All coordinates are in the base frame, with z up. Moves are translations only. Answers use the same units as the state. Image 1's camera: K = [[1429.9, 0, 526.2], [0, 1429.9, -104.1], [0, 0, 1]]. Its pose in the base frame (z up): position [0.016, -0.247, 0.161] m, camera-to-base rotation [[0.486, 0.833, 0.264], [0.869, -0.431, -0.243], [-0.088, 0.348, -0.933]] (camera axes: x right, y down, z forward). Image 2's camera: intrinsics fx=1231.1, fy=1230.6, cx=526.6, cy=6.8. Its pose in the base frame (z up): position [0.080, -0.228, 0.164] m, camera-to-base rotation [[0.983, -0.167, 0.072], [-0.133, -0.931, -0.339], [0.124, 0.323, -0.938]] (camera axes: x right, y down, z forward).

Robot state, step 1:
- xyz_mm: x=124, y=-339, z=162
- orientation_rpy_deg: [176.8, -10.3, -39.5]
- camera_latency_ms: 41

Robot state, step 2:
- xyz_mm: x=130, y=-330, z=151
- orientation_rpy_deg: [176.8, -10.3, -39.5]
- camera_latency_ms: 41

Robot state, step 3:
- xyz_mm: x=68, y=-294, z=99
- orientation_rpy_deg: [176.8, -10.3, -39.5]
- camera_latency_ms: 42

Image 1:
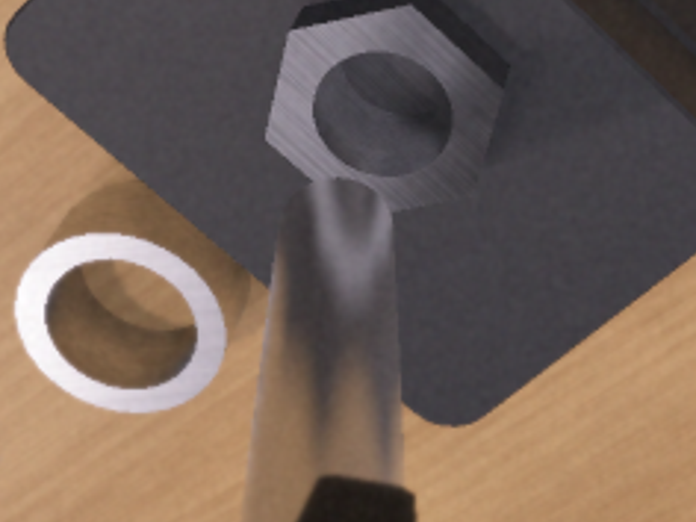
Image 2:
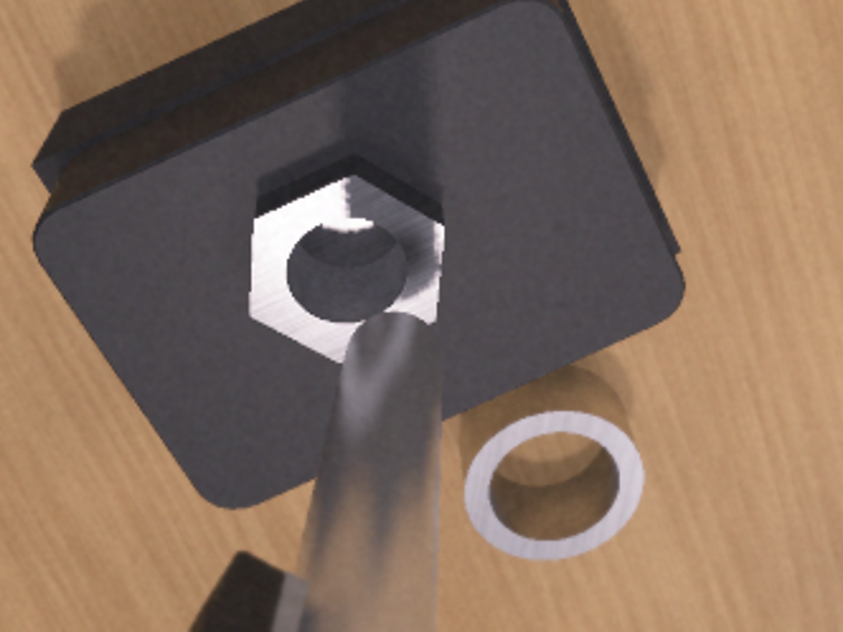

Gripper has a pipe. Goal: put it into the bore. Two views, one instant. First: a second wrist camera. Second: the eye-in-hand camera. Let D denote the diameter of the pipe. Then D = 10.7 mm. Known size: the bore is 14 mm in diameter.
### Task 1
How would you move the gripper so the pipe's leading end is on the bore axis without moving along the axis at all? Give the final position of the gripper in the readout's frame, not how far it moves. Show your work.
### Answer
Now at x=68, y=-294, z=99
Move by x=-4, y=5, z=0
x: 68 - 4 = 64
y: -294 + 5 = -289
z: 99 + 0 = 99
Answer: x=64, y=-289, z=99

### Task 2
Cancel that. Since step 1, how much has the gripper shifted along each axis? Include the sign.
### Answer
x=-56, y=45, z=-63

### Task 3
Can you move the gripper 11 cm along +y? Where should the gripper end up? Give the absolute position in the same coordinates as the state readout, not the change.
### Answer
x=68, y=-184, z=99
